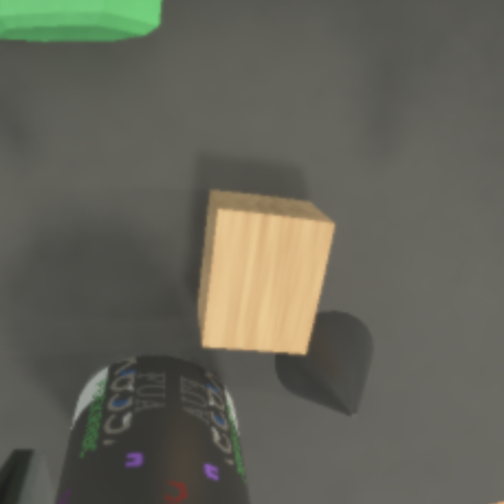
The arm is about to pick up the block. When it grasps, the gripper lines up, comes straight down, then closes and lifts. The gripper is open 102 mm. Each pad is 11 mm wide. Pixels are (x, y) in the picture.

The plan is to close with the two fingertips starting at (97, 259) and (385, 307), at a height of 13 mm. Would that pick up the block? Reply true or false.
true
